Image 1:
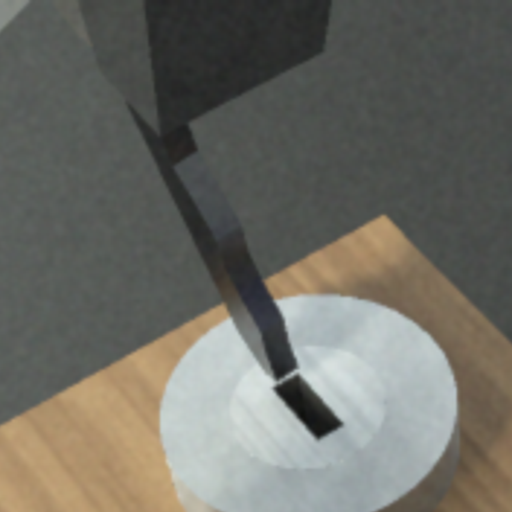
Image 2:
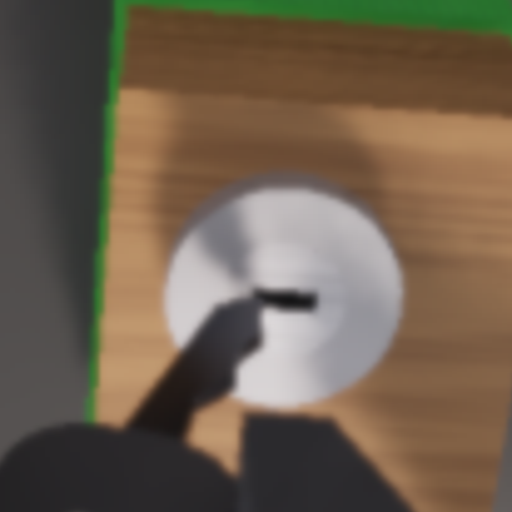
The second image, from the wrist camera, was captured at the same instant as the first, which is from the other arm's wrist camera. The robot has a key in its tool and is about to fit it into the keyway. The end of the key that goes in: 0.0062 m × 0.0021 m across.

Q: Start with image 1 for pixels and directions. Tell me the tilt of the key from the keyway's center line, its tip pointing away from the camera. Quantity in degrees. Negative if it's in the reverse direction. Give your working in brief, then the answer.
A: If it were straight, the key would be seen about 41° from end-on
It's seen about 58° from end-on
Its back end leans 58 - 41 = 17° away from the camera, so its tip points towards the camera
Final answer: -17
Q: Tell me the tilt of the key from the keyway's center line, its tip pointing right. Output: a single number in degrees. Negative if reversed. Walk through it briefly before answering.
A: Tip at (282, 371)
10 mm back along its center line: (232, 264)
If it were straight, that would be at (265, 279)
The difference has a component of 30.9 px left
At about 13.68 px/mm, that's 30.9 / 13.68 = 2.3 mm
Its back end leans asin(2.3 / 10) = 13° that way, so its tip points right
Final answer: 13
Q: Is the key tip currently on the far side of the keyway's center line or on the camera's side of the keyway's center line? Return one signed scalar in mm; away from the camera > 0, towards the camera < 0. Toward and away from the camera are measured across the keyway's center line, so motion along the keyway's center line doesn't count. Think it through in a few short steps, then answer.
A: Image 1: tip at (282, 371), keyway at (307, 406)
Image 2: tip at (254, 306), keyway at (283, 300)
Let g be the gap along the axis, d the offset away from image 1's camera, and s the offset to the right in image 1
s ≈ -1.4 mm
In image 1 it looks 3.0 mm out along the axis: 0.65 g + 0.76 d + 0.01 s = 3.0
In image 2 it looks 0.2 mm out along the axis: 0.4 g - 0.55 d - 0.73 s = 0.2
Solving: g = 1.6 mm, d = 2.6 mm
Final answer: 2.6
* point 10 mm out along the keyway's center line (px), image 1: (292, 317)
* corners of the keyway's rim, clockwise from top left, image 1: (270, 388), (298, 372), (345, 425), (317, 441)
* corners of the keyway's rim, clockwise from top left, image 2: (251, 285), (318, 290), (316, 314), (249, 309)
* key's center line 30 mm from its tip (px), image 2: (143, 460)
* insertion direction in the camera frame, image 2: [0.01, -0.42, 0.91]
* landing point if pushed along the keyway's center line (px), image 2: (253, 299)
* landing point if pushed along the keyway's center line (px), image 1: (285, 384)
